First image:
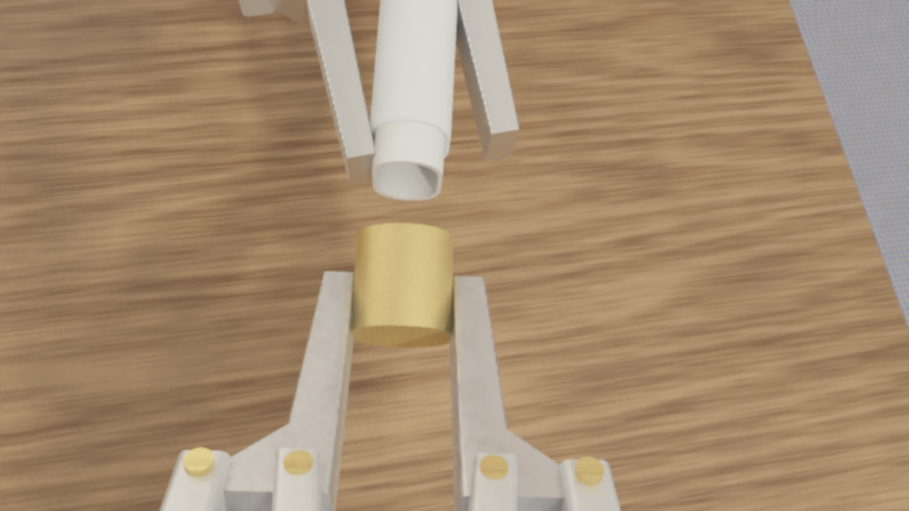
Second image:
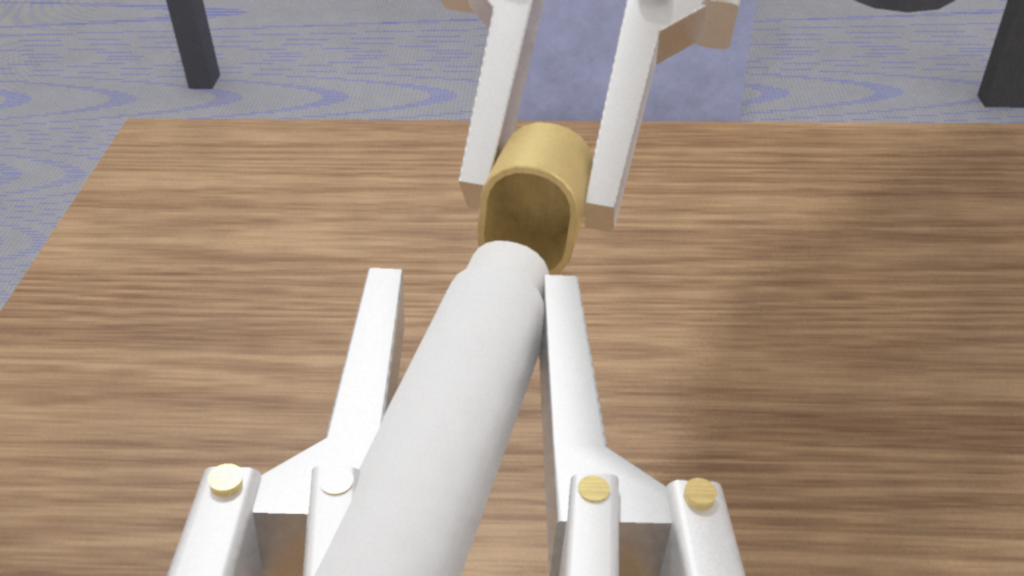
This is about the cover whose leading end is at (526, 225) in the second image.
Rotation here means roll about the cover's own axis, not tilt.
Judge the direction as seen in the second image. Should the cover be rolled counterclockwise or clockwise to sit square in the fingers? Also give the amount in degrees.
Counterclockwise, 2 degrees
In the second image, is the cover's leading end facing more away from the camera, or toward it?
Toward
